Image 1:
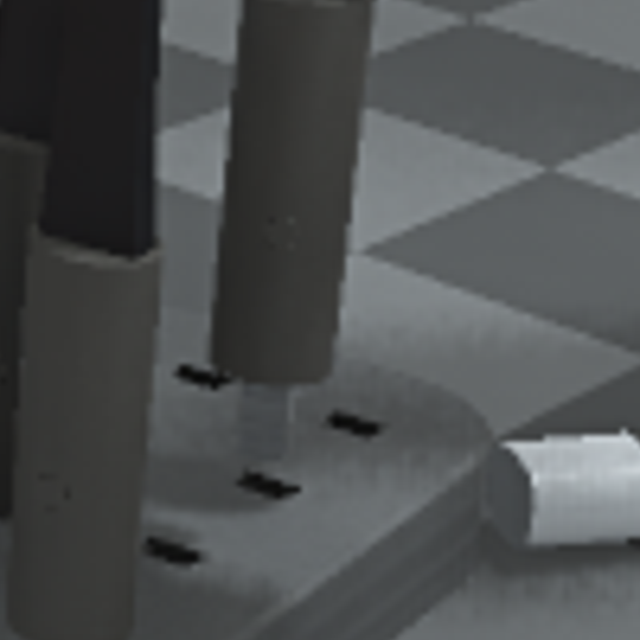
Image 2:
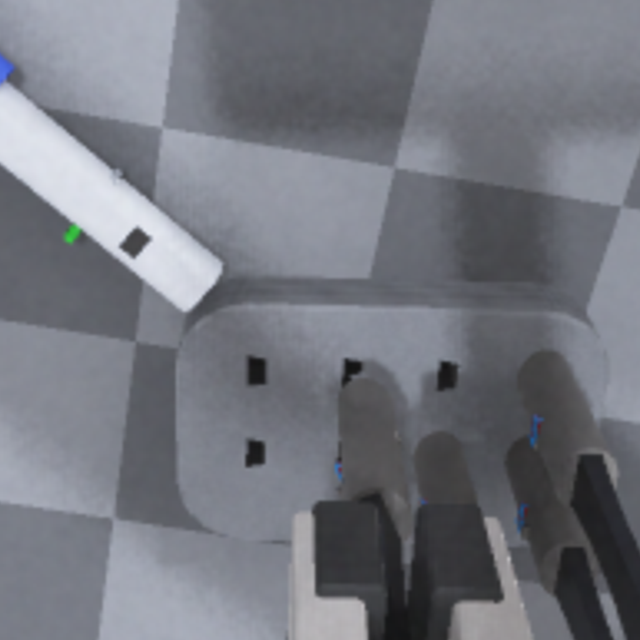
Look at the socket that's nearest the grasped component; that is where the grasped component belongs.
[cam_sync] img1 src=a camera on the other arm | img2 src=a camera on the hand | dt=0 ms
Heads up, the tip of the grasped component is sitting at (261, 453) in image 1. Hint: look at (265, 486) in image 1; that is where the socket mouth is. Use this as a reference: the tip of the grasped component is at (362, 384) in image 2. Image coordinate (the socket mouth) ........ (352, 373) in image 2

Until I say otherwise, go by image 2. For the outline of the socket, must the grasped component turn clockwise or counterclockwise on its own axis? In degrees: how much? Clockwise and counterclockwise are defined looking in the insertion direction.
Hard to tell from this view: probably between 30 degrees clockwise and 2 degrees clockwise. A closer look or another angle would help.
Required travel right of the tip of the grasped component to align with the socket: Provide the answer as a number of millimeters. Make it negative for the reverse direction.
-1.5
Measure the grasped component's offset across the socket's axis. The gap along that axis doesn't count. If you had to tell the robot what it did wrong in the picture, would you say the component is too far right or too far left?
I'd say it's too far right.
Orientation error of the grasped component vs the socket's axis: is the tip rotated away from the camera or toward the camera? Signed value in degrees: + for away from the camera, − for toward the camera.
0
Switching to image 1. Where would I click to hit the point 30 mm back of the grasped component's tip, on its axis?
(295, 119)
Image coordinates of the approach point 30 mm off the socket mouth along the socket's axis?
(300, 157)
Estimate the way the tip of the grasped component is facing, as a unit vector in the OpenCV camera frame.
[-0.04, 0.86, 0.51]
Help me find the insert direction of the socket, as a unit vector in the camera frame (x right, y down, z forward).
[-0.04, 0.86, 0.51]
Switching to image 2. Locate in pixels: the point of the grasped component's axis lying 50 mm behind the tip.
(384, 558)
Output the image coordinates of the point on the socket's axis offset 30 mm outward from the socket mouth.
(362, 464)
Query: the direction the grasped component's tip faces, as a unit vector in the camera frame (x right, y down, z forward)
[0.03, -0.52, 0.85]
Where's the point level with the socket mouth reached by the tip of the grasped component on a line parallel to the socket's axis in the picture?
(361, 374)
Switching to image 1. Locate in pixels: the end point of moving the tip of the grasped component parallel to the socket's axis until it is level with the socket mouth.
(257, 492)
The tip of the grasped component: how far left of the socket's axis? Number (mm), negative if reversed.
0.7
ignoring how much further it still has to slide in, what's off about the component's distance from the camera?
it's too close
